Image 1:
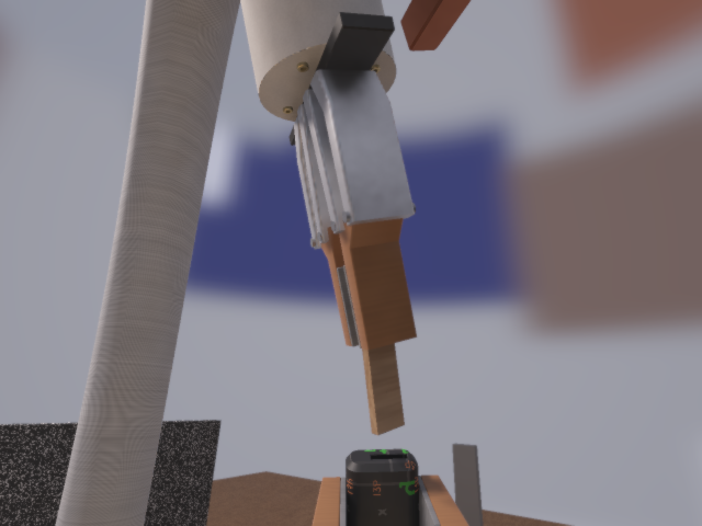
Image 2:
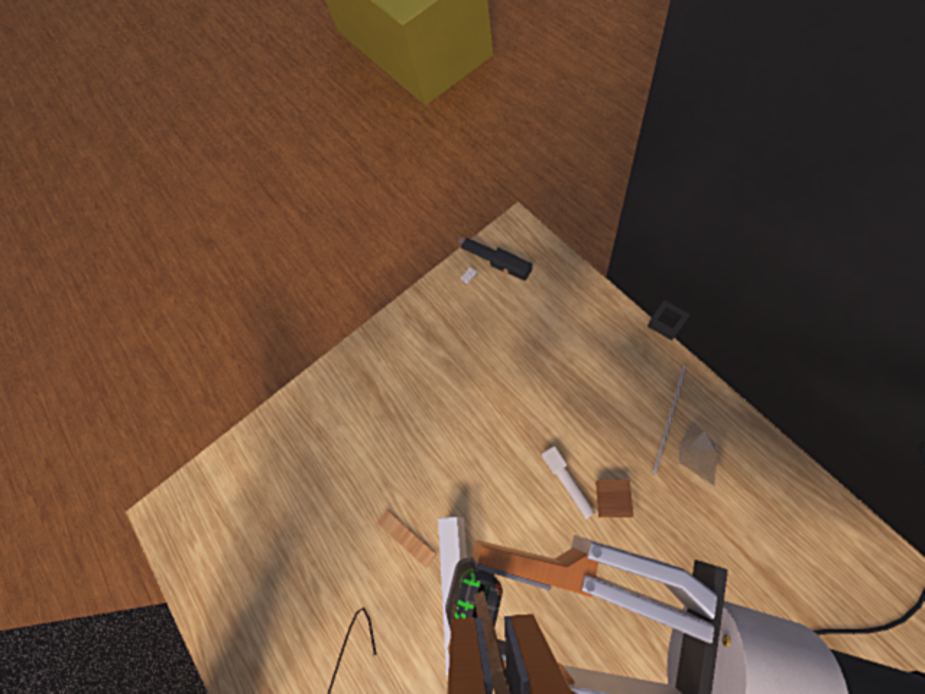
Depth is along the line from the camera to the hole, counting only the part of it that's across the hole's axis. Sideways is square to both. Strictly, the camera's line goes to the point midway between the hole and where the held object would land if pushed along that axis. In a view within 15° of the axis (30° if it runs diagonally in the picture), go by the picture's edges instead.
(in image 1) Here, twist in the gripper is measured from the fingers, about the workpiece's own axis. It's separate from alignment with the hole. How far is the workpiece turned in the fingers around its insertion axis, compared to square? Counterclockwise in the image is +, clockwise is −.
16°
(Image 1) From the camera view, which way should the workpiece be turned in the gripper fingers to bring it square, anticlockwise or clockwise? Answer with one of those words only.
clockwise
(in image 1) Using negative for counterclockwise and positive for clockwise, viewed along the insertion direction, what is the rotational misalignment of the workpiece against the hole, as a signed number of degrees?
-34°
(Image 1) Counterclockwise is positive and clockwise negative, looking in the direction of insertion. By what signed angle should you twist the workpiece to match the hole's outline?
-34°
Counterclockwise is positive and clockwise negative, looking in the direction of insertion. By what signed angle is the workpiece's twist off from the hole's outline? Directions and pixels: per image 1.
+34°
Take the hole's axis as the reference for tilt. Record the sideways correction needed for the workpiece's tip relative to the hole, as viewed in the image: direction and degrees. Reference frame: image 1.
Left, 6°
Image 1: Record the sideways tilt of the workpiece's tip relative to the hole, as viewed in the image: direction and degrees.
Right, 6°
